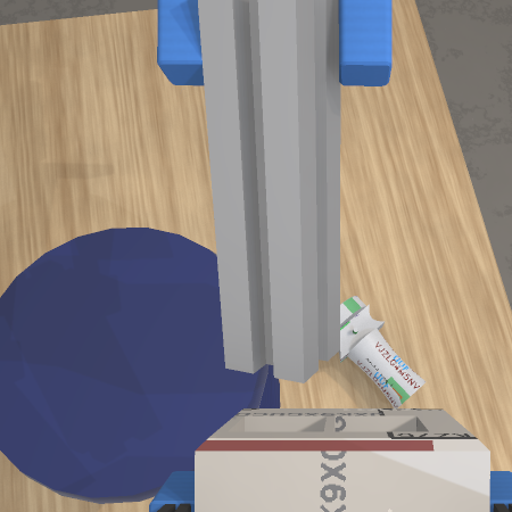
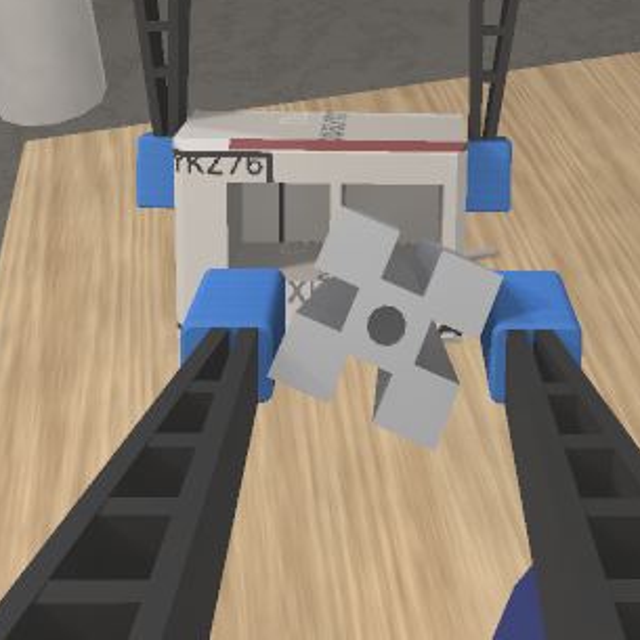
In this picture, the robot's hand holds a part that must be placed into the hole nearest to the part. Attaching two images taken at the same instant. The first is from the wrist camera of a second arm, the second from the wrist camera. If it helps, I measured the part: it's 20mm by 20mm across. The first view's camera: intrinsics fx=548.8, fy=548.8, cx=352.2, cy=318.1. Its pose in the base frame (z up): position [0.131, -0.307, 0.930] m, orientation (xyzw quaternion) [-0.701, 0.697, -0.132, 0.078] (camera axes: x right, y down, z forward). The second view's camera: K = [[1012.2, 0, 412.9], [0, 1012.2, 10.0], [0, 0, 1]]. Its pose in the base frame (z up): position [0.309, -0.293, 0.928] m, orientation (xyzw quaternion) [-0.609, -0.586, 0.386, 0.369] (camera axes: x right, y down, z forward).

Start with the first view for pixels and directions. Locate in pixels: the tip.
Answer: (285, 358)

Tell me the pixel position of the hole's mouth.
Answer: (281, 423)

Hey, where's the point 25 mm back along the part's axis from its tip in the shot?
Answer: (281, 256)

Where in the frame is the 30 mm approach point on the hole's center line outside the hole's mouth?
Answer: (281, 293)

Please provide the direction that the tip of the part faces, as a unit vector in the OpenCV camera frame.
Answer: [-0.01, 0.94, 0.34]

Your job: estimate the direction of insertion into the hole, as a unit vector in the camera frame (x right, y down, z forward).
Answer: [0.00, 1.00, -0.01]

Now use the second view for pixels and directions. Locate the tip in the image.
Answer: (388, 282)

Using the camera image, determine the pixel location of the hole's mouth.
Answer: (391, 233)

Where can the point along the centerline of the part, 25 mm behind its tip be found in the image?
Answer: (388, 292)

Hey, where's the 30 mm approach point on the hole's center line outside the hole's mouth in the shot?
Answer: (390, 299)

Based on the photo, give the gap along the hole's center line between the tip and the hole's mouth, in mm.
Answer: 14.7 mm

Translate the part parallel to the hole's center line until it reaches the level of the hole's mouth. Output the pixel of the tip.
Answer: (389, 251)

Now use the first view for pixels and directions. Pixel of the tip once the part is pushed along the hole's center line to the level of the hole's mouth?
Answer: (284, 420)

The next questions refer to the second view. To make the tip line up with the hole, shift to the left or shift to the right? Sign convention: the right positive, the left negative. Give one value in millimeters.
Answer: 0.4

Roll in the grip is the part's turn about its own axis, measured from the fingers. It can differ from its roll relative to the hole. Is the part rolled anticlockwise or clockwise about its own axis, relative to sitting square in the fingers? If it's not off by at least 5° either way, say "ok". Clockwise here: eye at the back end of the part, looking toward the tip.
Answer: Clockwise

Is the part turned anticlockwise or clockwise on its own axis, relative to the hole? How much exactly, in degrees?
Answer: Clockwise, 22°

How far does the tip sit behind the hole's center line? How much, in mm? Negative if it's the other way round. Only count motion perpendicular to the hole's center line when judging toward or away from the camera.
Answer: 3.8

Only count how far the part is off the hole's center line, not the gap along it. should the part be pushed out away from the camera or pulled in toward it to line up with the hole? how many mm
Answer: pulled in toward the camera, 3.8 mm

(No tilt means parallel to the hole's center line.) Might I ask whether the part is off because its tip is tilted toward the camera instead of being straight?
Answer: No

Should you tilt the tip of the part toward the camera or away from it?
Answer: toward
